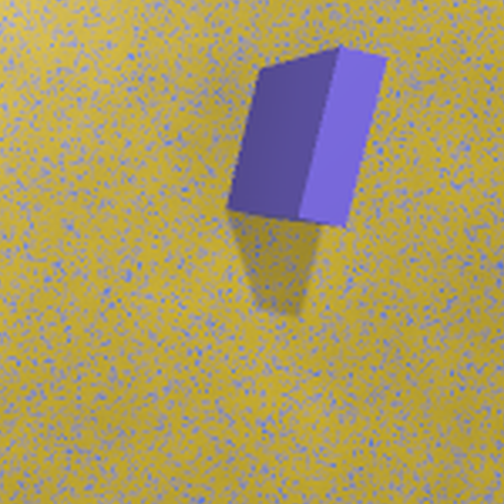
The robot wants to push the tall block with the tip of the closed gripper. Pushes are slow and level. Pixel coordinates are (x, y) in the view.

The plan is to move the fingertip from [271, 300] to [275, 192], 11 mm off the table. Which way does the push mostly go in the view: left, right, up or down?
up

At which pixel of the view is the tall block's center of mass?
[298, 140]

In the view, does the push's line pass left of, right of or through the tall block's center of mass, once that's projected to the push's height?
Through it

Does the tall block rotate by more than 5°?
No.
